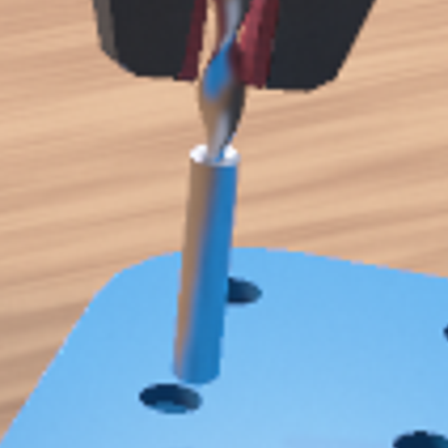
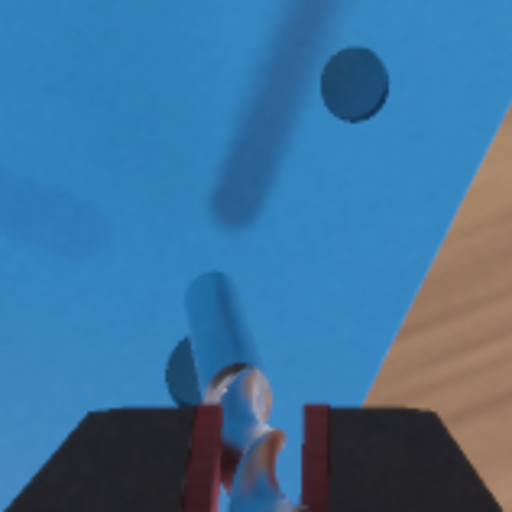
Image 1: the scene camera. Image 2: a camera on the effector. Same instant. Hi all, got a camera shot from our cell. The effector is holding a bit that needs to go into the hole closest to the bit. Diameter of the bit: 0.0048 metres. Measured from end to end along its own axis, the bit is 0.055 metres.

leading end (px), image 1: x=194, y=376
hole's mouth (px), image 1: x=170, y=398
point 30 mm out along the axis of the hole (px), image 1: x=195, y=131
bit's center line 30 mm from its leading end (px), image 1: x=220, y=101
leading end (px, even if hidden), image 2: x=211, y=301
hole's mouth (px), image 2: x=203, y=372
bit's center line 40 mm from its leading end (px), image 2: x=262, y=491
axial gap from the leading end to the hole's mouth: 6.4 mm
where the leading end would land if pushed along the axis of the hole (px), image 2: x=205, y=280
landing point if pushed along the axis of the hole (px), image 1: x=189, y=432
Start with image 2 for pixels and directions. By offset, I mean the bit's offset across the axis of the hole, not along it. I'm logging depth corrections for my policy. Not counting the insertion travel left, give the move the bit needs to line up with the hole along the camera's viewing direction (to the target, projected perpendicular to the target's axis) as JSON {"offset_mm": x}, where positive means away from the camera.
{"offset_mm": 7.0}
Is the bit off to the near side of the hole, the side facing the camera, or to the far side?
near
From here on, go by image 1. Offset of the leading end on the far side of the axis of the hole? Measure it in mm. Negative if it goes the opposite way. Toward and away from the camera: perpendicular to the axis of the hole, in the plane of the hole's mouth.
-6.9
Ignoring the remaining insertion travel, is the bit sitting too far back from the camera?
No.
